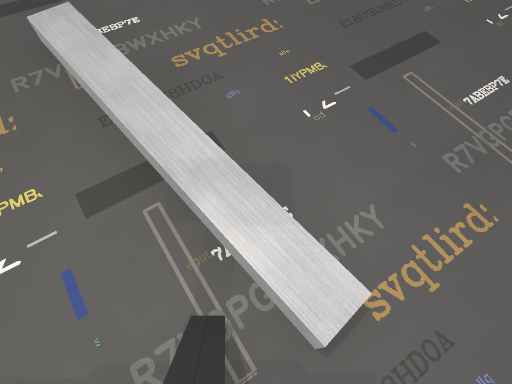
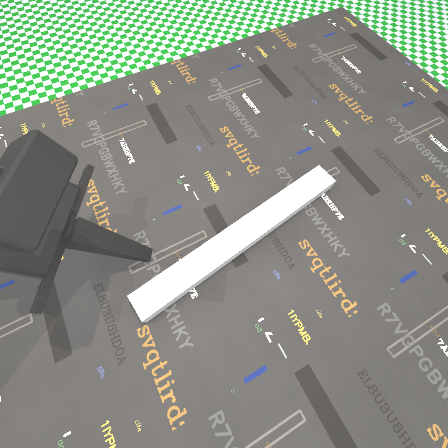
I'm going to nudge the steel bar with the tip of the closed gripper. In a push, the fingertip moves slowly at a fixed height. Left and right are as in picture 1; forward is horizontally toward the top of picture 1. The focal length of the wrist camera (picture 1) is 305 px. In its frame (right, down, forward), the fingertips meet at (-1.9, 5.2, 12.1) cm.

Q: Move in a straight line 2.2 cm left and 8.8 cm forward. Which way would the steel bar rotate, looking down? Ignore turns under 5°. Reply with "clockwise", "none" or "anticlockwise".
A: anticlockwise

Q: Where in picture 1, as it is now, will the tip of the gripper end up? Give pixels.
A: (180, 144)

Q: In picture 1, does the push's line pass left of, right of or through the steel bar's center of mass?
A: Right of it

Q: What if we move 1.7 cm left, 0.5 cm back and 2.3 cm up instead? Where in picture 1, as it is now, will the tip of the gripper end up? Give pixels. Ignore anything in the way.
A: (147, 329)
